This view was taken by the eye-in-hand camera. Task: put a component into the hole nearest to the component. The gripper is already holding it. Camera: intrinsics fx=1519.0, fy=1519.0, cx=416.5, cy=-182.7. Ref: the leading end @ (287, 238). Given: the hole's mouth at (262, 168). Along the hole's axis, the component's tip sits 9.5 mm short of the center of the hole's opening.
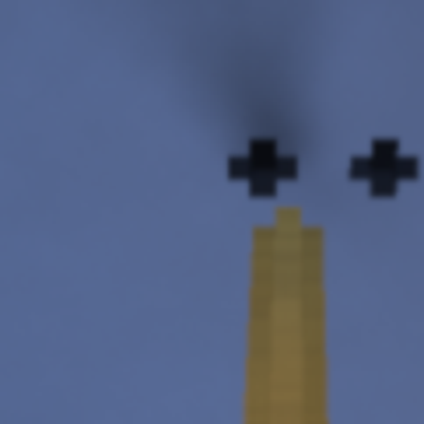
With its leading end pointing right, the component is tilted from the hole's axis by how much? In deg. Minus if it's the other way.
0

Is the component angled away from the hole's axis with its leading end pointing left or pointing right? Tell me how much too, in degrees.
0°

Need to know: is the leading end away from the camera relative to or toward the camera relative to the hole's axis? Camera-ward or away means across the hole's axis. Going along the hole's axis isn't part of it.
away

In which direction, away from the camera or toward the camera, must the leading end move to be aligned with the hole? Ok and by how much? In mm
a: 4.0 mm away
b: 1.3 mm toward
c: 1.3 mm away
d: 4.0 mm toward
d
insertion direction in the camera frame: [-0.07, -0.32, 0.95]
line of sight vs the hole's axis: 32°
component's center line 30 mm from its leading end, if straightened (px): (284, 402)
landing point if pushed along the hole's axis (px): (288, 195)
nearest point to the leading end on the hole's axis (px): (260, 209)
